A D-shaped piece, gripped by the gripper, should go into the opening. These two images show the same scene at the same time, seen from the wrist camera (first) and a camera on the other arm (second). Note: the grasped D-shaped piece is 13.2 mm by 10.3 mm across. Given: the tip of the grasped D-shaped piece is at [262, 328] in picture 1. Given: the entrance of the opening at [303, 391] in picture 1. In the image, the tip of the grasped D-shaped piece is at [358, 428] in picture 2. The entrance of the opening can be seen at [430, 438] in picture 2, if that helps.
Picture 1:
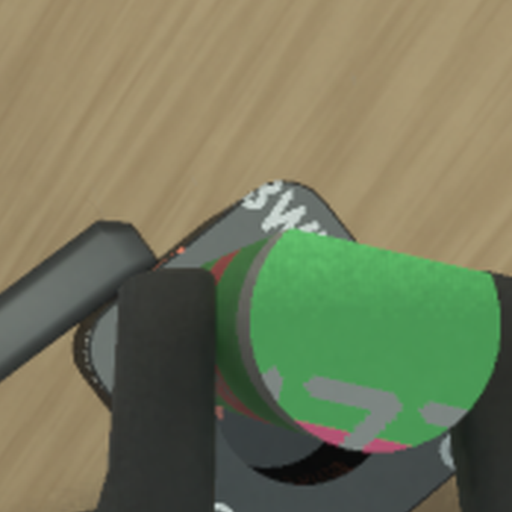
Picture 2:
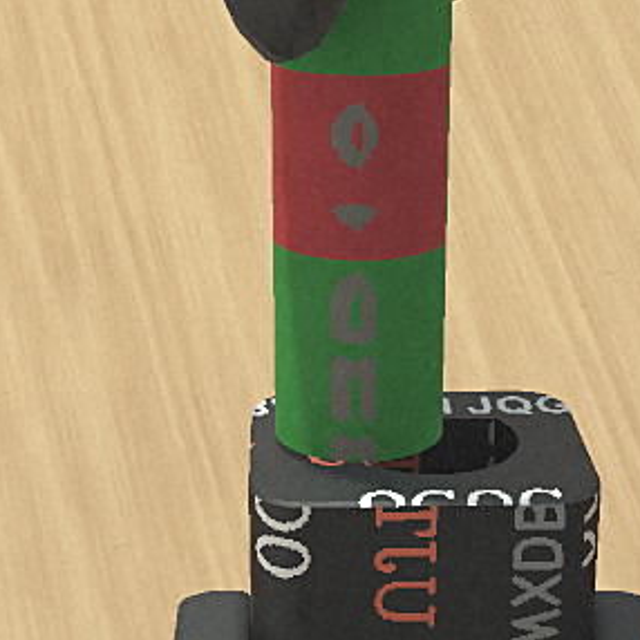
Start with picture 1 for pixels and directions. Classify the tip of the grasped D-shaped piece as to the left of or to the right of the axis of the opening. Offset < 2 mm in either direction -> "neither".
Left
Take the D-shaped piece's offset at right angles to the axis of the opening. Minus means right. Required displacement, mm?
-3.2 mm
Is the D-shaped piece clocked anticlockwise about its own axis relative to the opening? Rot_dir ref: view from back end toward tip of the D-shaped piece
Yes
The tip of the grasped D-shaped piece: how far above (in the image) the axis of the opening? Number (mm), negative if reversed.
4.7
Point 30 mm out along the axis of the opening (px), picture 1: [366, 402]
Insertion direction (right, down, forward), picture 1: [-0.09, 0.18, 0.98]
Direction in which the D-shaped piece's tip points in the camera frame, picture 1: [-0.09, 0.18, 0.98]
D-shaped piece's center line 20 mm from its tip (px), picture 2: [359, 180]
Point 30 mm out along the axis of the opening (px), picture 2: [439, 57]
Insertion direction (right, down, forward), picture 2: [0.00, 0.94, 0.33]
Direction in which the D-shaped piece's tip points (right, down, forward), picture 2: [0.00, 0.94, 0.33]
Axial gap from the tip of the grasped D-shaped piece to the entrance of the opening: 0.8 mm
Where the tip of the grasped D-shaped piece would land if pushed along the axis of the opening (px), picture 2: [358, 437]
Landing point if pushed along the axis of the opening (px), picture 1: [260, 328]
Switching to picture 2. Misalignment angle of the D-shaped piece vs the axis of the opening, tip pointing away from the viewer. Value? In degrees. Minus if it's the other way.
0
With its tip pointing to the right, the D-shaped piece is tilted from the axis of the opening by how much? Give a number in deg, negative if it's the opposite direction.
0
